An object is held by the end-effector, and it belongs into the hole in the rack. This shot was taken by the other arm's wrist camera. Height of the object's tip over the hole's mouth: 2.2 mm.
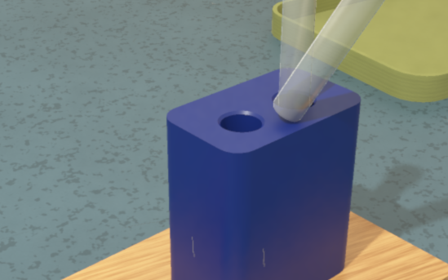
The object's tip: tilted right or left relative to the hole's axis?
Left
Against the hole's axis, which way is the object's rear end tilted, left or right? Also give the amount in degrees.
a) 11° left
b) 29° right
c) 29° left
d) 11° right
b
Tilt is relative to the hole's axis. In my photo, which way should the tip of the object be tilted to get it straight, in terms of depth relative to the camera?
Toward the camera
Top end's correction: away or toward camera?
away
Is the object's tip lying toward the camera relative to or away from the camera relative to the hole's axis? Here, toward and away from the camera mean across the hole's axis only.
Away
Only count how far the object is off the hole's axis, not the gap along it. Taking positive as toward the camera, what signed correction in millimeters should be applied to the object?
+2.6 mm
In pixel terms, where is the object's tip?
(285, 111)
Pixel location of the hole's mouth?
(241, 121)
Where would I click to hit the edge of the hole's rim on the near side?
(240, 131)
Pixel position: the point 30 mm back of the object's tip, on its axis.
(343, 29)
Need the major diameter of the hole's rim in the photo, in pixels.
42 px
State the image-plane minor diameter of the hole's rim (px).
19 px
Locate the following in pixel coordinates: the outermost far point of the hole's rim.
(242, 111)
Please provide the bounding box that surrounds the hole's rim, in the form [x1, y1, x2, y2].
[220, 111, 262, 131]
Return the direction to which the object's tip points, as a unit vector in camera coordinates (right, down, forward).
[-0.49, 0.72, 0.49]
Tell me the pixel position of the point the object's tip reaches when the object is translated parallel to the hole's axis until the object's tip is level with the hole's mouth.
(285, 118)
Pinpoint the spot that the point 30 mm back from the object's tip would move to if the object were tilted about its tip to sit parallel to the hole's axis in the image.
(290, 12)
